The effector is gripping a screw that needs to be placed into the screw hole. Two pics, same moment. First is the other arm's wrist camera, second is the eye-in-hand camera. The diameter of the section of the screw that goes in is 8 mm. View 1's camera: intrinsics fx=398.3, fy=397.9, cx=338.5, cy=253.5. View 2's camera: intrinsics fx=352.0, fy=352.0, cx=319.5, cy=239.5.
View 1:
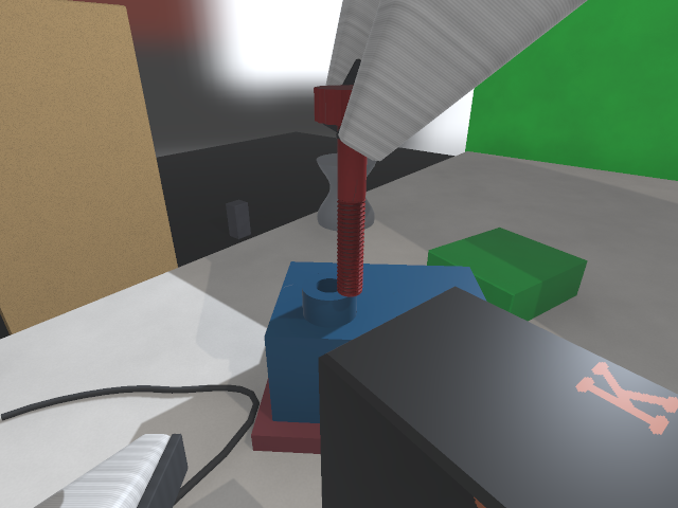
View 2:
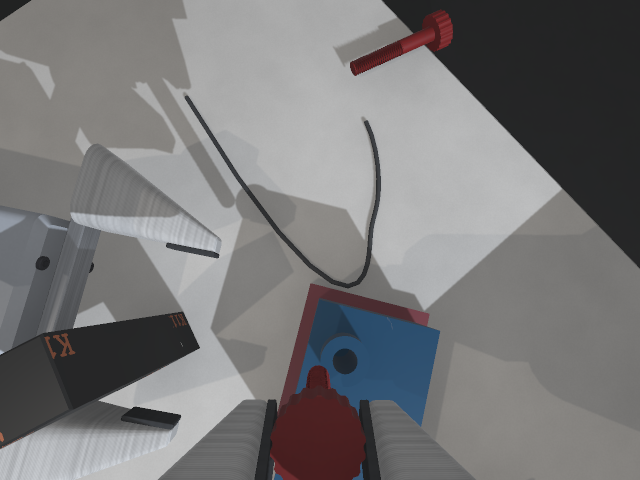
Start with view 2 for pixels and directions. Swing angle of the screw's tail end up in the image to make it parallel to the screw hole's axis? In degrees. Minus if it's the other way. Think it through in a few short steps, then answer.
Tip at [318, 376]
50 mm back along its center line: [318, 431]
If it were straight, that would be at [318, 431]
The difference has a component of 0.0 px up in the image
At about 4.87 px/mm, that's 0.0 / 4.87 = 0.0 mm
Its tail end leans asin(0.0 / 50) = 0° that way
Final answer: 0
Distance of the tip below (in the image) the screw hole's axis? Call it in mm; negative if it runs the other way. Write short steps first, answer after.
Tip at [318, 376], screw hole at [345, 361]
Gap along the axis ≈ 3.4 mm
Pushed straight in, it lands at [318, 374]
Its miss has a component of 12.8 px down in the image
Scale that way ≈ 2.81 px/mm
Offset = 12.8 / 2.81 = 4.6 mm
Final answer: 4.6
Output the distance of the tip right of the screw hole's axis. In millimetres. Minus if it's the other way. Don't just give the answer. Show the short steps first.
Tip at [318, 376], screw hole at [345, 361]
Gap along the axis ≈ 3.4 mm
Pushed straight in, it lands at [318, 374]
Its miss has a component of 26.8 px left
Scale that way ≈ 2.7 px/mm
Offset = 26.8 / 2.7 = 9.9 mm
Final answer: -9.9
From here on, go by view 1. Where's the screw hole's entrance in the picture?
[329, 285]
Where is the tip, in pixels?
[349, 290]
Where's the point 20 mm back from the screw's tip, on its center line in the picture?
[350, 230]
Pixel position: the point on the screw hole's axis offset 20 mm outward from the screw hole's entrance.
[329, 229]
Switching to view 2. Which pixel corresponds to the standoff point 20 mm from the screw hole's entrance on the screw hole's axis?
[349, 373]
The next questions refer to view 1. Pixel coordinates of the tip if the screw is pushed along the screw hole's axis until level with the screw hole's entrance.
[349, 300]
